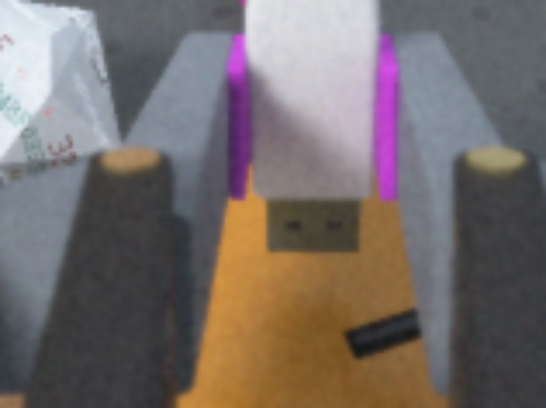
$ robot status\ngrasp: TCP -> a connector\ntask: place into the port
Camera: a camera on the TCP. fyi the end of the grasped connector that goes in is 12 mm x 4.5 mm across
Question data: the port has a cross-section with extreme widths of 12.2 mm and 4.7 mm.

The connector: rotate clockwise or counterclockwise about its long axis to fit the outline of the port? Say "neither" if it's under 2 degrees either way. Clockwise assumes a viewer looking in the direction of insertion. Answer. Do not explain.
Counterclockwise

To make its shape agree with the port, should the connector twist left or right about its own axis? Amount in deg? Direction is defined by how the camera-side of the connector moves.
21 degrees right

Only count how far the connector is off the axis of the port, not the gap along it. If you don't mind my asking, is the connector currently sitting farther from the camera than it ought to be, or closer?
farther

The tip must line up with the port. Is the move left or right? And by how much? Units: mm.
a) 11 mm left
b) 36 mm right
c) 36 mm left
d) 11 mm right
d

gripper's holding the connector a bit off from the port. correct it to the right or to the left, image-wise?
to the right

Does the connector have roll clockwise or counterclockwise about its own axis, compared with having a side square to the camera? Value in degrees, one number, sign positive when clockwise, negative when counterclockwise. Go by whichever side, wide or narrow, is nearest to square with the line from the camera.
0

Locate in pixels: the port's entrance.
(392, 331)

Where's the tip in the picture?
(313, 240)

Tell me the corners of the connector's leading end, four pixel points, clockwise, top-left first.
(267, 227), (358, 227), (359, 254), (266, 254)

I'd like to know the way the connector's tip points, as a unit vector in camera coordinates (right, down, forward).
[0.00, 0.78, 0.62]

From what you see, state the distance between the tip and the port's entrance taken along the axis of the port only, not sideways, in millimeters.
8

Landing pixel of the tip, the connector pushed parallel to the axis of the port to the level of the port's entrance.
(313, 279)

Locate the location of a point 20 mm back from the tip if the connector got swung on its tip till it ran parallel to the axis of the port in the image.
(313, 134)
